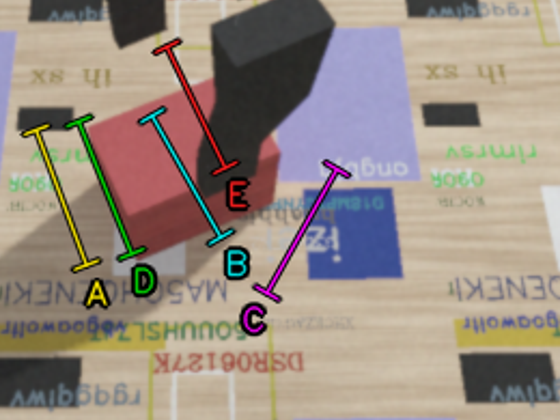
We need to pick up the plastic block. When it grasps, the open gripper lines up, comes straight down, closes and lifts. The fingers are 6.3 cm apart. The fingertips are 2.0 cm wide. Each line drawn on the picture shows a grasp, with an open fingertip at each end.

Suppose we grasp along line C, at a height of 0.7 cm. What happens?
The fingers miss it, and close on air.
